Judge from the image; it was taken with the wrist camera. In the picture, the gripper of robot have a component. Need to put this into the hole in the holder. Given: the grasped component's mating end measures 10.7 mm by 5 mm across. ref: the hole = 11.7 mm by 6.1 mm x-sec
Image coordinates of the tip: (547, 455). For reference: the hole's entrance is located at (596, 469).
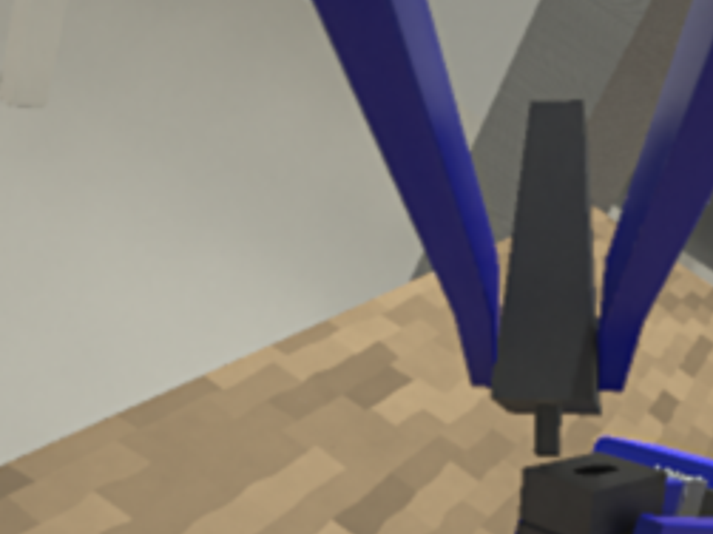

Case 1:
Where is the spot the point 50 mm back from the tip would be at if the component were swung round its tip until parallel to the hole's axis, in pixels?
(568, 202)
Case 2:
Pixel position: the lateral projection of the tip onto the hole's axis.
(597, 457)
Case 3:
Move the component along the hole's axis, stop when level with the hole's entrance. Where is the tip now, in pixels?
(545, 467)
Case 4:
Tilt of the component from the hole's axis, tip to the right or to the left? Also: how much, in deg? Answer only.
Right, 3 deg
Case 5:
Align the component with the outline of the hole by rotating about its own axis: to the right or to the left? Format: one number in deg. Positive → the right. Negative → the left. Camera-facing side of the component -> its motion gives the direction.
-34
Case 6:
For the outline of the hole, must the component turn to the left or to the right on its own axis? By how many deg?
Left, 34 deg
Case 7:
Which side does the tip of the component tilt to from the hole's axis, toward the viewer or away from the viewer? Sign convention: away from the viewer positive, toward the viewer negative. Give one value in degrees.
-19
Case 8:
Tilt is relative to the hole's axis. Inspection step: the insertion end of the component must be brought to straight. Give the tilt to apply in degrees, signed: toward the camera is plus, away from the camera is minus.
-19°
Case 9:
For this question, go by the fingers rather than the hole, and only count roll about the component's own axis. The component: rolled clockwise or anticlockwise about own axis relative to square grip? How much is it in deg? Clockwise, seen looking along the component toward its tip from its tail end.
Clockwise, 7 deg
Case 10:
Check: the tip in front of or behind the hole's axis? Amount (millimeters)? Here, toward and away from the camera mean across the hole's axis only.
Hard to tell from this view: probably between 10 mm in front and 0 mm. A closer look or another angle would help.
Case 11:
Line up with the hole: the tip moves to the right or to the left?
Right
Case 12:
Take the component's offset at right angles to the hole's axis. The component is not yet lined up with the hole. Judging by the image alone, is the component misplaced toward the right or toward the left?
Toward the left
